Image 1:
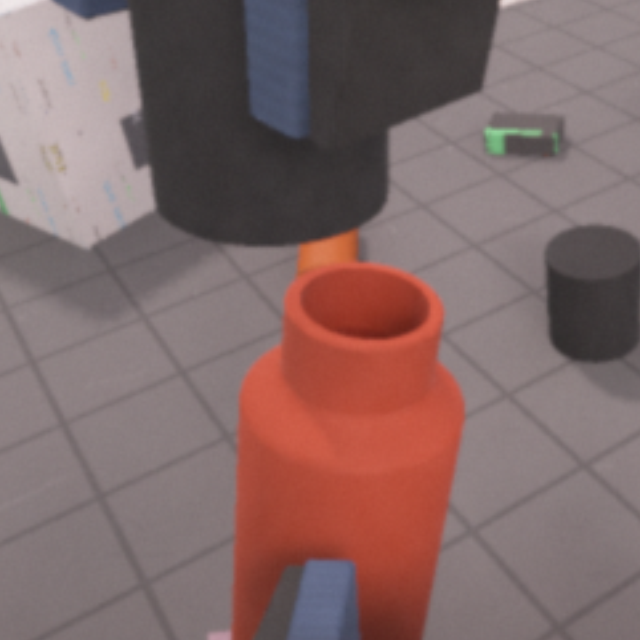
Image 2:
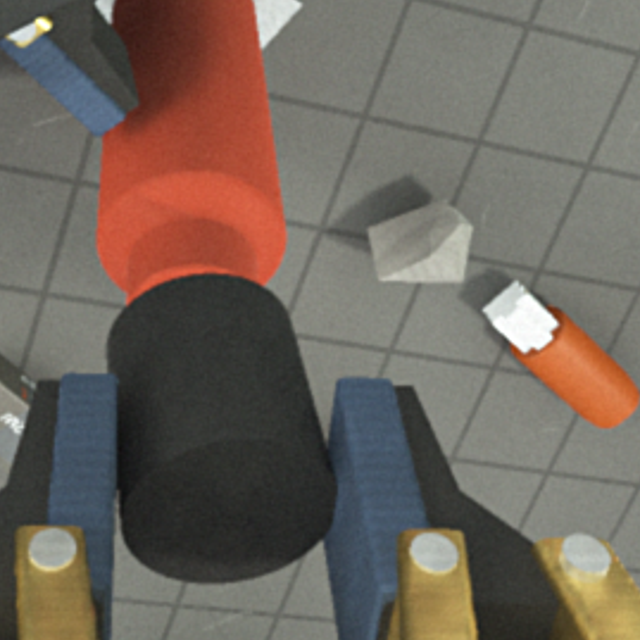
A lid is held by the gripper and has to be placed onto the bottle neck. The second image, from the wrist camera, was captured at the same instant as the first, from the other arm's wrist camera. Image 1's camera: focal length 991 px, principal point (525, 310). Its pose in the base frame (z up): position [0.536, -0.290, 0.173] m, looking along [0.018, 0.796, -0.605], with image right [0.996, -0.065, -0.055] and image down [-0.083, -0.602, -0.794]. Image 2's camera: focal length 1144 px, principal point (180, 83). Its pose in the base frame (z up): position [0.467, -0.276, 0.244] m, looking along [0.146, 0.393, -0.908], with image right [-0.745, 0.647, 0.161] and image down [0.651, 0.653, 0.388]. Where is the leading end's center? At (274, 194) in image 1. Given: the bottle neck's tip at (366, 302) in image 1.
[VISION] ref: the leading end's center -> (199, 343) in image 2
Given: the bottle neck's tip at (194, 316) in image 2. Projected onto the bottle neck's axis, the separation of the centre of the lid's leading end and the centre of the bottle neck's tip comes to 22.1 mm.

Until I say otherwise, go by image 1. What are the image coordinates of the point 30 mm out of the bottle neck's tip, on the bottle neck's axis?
(389, 98)
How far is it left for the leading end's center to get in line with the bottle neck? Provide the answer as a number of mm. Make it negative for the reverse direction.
-12.3
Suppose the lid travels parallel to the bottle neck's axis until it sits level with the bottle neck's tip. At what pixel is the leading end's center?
(266, 351)
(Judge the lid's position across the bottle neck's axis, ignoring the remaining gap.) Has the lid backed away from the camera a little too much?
No
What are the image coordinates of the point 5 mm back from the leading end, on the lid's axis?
(271, 153)
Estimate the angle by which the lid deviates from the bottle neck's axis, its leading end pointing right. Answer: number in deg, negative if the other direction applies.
6
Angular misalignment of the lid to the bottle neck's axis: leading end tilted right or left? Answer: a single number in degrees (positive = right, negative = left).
6
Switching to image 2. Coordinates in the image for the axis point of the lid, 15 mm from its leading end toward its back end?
(215, 429)
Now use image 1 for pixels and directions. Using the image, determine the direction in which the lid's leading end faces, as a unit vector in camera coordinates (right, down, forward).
[-0.07, 0.85, 0.52]
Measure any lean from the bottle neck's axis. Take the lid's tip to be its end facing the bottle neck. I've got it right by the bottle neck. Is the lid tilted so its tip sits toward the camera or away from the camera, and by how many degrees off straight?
Tip toward the camera, 2°
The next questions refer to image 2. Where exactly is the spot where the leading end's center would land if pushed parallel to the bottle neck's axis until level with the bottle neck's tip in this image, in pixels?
(195, 233)
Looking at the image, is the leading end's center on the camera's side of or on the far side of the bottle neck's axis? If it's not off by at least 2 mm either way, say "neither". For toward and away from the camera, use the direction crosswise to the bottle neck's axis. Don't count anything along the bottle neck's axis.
Camera's side
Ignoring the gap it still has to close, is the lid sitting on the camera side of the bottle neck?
Yes
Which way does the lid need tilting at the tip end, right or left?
Right
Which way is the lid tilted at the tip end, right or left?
Left
